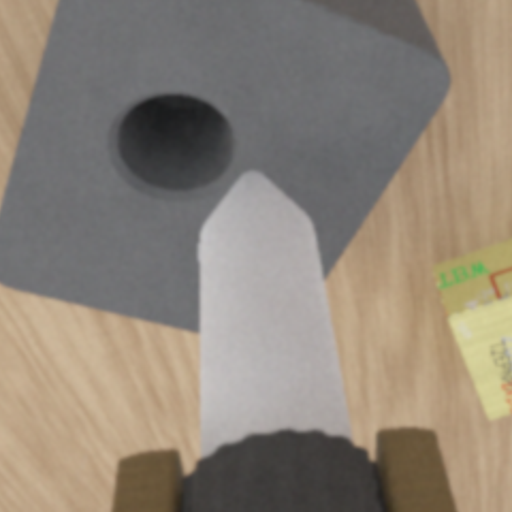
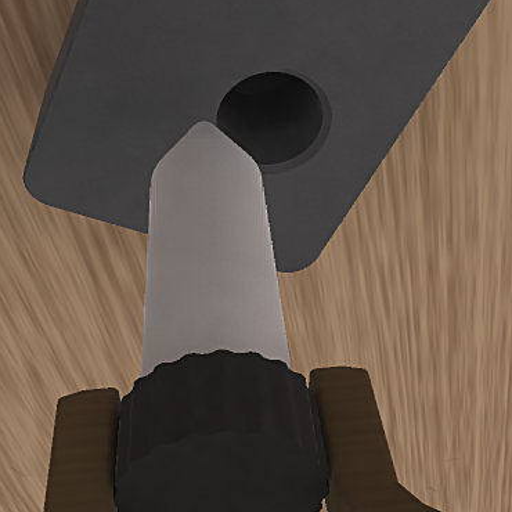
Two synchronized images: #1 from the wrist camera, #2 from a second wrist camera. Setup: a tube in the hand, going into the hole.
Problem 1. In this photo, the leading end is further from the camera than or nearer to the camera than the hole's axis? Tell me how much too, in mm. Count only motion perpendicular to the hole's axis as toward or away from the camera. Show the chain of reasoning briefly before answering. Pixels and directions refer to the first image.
The first image: leading end at [252, 181], hole at [176, 149]
The second image: leading end at [204, 131], hole at [270, 124]
Let g be the gap along the axis, d the offset away from the first image's camera, and s the offset to the right in the first image
s ≈ 15.6 mm
In the first image it looks 5.2 mm out along the axis: 0.57 g + 0.82 d - 0.07 s = 5.2
In the second image it looks -1.7 mm out along the axis: 0.53 g - 0.81 d - 0.25 s = -1.7
Solving: g = 7.7 mm, d = 2.3 mm
Final answer: 2.3 mm further
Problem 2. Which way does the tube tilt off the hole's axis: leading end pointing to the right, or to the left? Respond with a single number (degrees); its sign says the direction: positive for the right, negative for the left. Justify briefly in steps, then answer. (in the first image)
Leading end at [252, 181]
50 mm back along its center line: [269, 369]
If it were straight, that would be at [263, 373]
The difference has a component of 6.2 px to the right
At about 6.43 px/mm, that's 6.2 / 6.43 = 1.0 mm
Its rear end leans asin(1.0 / 50) = 1° that way, so its leading end points to the left
Final answer: -1
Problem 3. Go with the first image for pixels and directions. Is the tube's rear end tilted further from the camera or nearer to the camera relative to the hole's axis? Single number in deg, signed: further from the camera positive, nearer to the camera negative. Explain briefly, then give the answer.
Leading end at [252, 181]
50 mm back along its center line: [269, 369]
If it were straight, that would be at [263, 373]
The difference has a component of 4.1 px nearer to the camera
At about 4.12 px/mm, that's 4.1 / 4.12 = 1.0 mm
Its rear end leans asin(1.0 / 50) = 1° that way, so its leading end points further from the camera
Final answer: -1
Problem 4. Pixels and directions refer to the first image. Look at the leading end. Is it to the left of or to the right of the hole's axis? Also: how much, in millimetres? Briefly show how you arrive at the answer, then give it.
Leading end at [252, 181], hole at [176, 149]
Gap along the axis ≈ 7.7 mm
Pushed straight in, it lands at [251, 159]
Its miss has a component of 74.5 px to the right
Scale that way ≈ 4.76 px/mm
Offset = 74.5 / 4.76 = 15.7 mm
Final answer: 15.7 mm right
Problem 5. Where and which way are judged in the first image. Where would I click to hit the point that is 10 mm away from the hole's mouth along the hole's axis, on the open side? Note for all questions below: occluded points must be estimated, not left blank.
[174, 177]
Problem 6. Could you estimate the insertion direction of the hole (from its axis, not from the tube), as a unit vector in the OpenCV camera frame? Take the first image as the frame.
[-0.10, -0.64, 0.76]
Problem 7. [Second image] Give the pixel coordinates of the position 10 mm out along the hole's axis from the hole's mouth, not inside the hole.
[276, 148]
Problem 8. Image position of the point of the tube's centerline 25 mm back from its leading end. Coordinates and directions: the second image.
[207, 205]
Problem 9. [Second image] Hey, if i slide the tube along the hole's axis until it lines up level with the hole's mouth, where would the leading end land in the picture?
[202, 113]
